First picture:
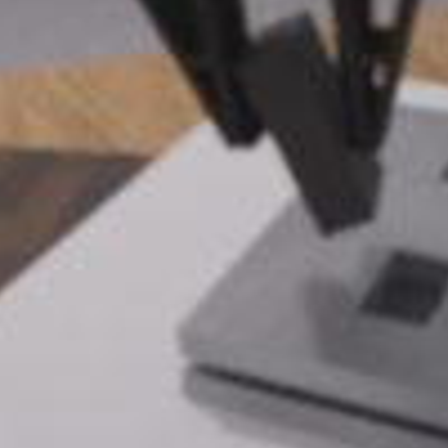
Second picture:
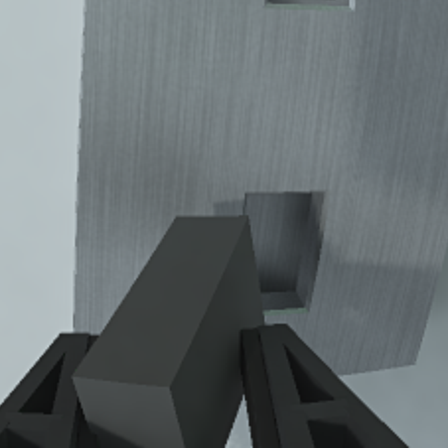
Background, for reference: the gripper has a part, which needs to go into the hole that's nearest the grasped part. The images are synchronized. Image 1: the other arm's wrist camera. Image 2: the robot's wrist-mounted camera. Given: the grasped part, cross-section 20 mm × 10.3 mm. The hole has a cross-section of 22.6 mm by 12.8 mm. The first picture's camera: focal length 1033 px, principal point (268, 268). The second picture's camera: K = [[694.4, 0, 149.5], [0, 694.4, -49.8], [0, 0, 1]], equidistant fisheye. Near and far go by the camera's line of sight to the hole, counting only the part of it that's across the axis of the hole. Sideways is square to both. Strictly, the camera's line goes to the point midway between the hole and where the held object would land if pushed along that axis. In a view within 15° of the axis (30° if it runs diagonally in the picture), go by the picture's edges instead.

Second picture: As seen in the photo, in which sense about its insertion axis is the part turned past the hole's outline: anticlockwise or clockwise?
anticlockwise
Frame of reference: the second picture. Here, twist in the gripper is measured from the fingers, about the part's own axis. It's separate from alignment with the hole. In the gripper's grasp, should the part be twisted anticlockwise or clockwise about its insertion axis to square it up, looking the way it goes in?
Clockwise
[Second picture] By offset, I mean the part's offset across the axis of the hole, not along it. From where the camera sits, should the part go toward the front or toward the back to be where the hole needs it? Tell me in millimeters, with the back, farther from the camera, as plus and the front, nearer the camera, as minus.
+9.4 mm
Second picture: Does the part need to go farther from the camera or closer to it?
Farther from the camera, by 9.4 mm.
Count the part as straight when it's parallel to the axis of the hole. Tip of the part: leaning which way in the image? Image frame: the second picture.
Right
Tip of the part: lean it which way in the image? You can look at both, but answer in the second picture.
Left
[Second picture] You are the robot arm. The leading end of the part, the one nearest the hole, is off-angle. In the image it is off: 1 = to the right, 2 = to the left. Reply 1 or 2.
1
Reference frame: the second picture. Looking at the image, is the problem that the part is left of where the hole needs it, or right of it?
It's left of it.
